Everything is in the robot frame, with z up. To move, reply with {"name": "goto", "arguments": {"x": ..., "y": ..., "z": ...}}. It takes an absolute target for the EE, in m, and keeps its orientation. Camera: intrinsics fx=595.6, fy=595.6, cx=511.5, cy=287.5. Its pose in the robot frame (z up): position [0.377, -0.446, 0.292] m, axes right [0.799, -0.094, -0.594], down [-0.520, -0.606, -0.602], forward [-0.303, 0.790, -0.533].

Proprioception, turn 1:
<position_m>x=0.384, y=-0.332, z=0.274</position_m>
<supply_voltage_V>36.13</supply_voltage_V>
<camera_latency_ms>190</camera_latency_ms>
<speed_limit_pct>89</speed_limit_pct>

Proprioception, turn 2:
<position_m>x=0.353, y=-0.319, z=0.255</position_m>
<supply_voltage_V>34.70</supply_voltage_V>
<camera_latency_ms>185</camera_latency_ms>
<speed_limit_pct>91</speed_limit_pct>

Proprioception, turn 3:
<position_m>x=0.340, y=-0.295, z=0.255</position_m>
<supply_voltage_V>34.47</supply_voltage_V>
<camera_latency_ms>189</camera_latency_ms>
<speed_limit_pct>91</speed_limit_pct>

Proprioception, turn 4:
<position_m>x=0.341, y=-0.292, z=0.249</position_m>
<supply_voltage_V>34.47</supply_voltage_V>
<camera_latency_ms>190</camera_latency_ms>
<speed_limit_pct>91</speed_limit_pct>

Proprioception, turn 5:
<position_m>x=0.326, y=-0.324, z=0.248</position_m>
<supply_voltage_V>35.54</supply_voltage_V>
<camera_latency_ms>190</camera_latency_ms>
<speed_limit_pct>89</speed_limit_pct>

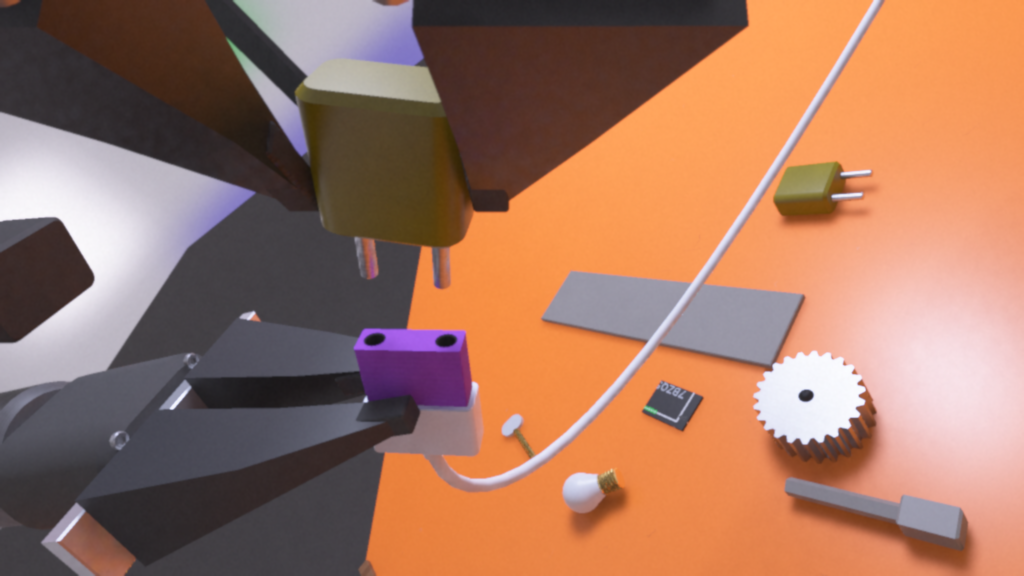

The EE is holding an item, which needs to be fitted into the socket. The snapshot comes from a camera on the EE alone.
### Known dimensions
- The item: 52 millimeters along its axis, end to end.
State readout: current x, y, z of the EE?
x=0.326, y=-0.324, z=0.248
